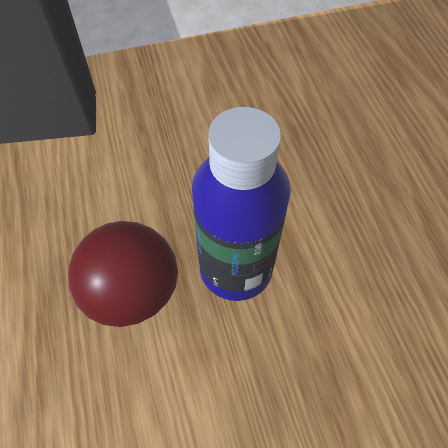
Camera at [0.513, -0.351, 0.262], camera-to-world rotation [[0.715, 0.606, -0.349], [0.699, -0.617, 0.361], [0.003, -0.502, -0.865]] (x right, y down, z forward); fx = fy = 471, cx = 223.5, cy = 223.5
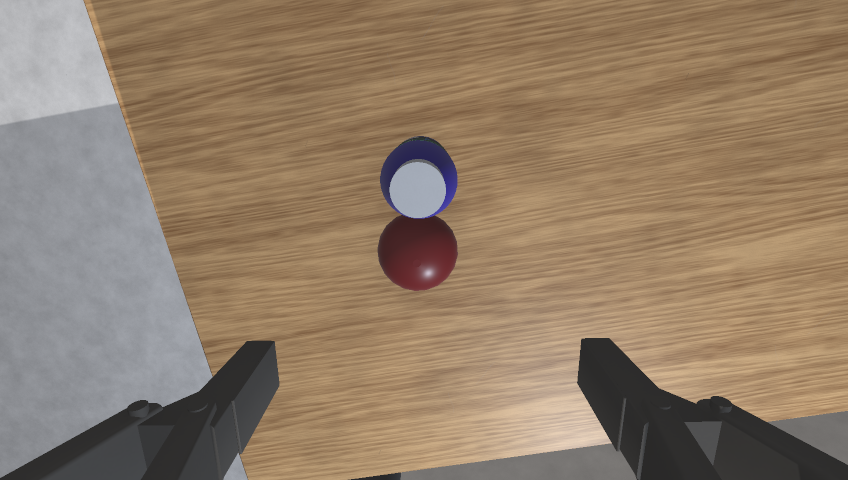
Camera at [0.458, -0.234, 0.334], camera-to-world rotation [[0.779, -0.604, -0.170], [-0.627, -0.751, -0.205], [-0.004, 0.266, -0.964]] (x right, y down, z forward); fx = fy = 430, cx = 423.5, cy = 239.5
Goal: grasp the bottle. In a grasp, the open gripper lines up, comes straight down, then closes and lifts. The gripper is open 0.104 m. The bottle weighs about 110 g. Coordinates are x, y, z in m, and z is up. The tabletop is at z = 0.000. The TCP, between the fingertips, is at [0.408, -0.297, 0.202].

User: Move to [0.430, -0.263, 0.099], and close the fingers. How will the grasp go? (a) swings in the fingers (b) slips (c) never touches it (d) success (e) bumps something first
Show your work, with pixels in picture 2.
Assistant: Open fingertips: [324, 197] and [512, 195]
Their height above the table: 0.099 m
Way in: clear.
The fingers overlap it by 0.022 m from their tips.
Width at the pads: 0.029 m
Once gripped, the pads press on it about 25° from head-on.
Weight: about 110 g
Center of mass: [419, 174], 0.007 m horizontally from the middle of where it's gripped
The pads can hold that.
Answer: d
